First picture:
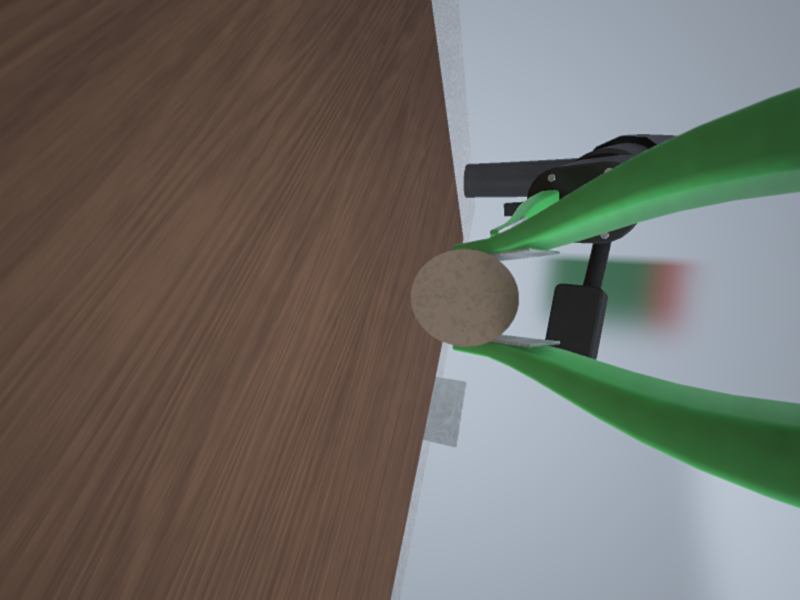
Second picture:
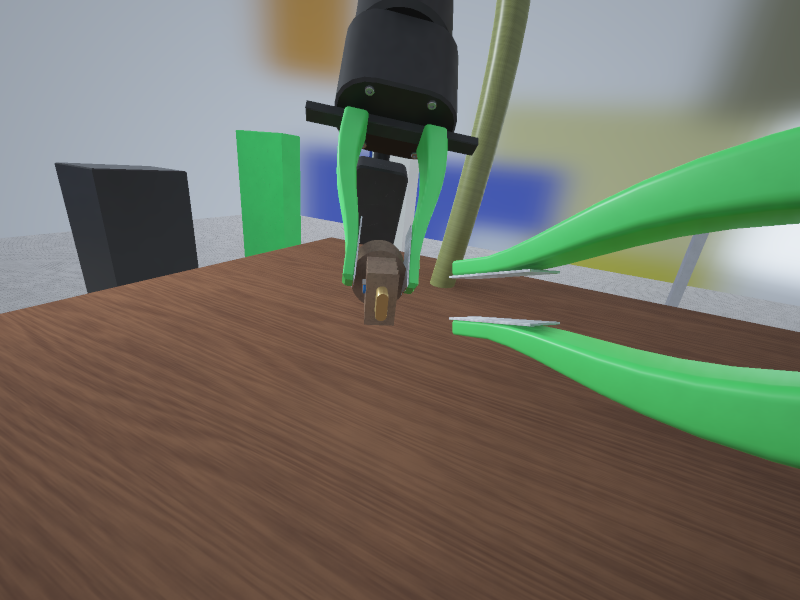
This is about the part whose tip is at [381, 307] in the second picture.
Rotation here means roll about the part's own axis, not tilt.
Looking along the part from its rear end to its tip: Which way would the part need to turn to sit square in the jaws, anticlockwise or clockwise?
anticlockwise
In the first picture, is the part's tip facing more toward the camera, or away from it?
away
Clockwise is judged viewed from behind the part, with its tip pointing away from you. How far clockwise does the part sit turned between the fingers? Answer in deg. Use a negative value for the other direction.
+5
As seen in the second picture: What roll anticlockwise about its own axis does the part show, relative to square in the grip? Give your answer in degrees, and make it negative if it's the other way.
+5
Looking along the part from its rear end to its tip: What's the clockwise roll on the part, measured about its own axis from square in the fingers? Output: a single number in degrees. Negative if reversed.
+5
